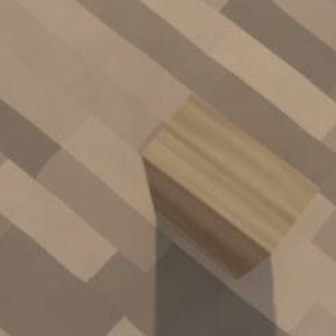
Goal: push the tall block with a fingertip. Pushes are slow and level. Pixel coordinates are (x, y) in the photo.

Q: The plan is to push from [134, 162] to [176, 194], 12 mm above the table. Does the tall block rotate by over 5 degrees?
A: No

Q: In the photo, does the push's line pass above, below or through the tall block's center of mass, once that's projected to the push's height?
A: Through it

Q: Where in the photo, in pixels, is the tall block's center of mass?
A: [219, 205]

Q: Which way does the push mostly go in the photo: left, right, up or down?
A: right
